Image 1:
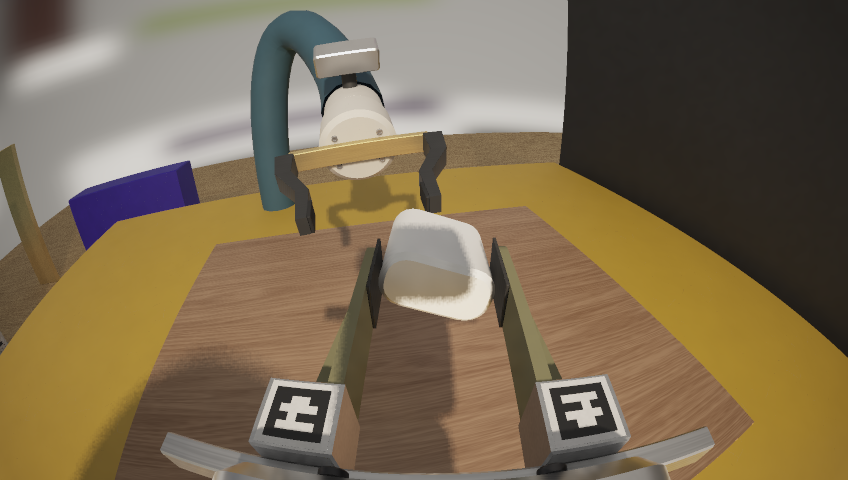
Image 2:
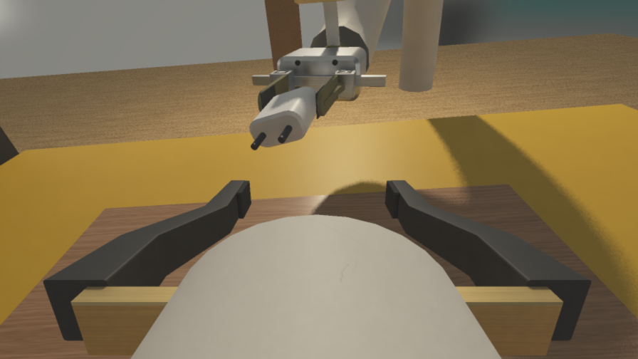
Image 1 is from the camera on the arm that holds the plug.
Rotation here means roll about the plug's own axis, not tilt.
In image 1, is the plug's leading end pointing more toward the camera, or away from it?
Away

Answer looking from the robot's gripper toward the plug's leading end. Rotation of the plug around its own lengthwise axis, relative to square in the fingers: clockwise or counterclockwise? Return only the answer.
Clockwise

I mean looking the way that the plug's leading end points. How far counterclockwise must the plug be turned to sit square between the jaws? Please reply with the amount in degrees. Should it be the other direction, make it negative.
+18
